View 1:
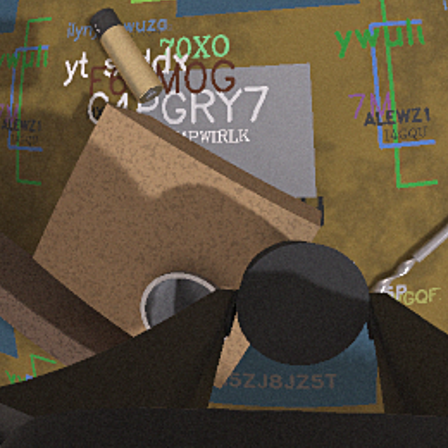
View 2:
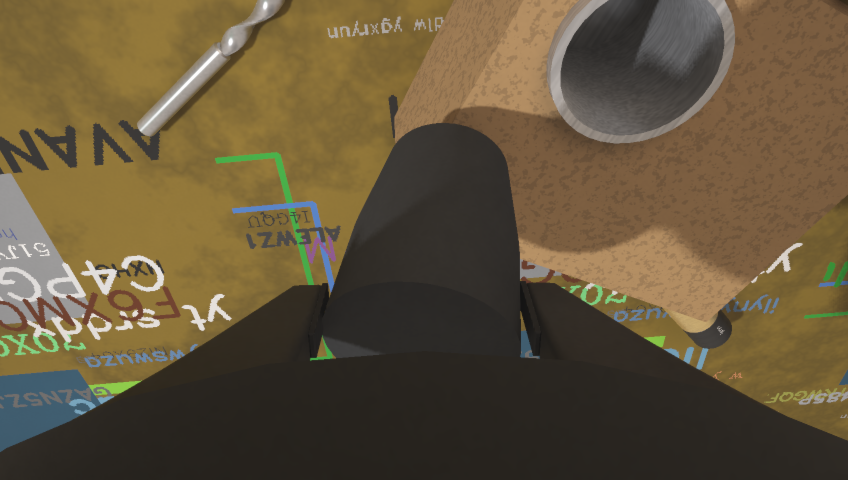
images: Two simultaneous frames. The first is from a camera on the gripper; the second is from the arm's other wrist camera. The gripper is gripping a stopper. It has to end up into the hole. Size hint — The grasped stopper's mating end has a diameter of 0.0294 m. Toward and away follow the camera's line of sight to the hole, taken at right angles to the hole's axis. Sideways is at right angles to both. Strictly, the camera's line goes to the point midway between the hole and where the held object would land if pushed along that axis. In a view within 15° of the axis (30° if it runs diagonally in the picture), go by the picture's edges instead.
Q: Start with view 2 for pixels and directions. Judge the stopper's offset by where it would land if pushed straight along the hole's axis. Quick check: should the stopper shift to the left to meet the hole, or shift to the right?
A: It should shift to the right.
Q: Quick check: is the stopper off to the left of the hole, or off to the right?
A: It's off to the left.
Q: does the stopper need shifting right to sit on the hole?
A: yes
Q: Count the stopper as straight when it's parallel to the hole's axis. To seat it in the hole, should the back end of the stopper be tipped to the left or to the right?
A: right
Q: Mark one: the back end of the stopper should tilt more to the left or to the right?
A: right
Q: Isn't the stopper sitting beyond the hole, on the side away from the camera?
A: Yes
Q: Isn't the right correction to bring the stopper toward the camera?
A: Yes
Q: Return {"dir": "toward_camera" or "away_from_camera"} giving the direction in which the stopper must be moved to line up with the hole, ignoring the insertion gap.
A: {"dir": "toward_camera"}
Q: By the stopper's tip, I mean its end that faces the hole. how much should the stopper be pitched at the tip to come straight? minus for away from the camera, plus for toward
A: -2°
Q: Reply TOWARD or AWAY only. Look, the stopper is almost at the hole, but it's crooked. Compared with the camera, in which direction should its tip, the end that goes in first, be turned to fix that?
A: AWAY
